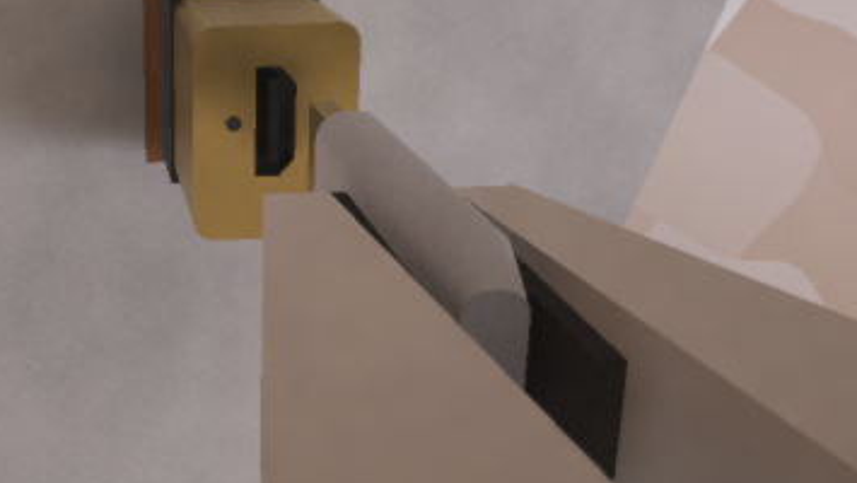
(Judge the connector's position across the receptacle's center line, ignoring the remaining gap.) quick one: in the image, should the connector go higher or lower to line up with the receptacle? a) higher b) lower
a

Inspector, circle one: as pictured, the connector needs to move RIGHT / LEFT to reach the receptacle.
Left

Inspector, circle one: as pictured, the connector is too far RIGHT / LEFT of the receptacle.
Right

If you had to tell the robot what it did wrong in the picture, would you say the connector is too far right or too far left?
I'd say it's too far right.
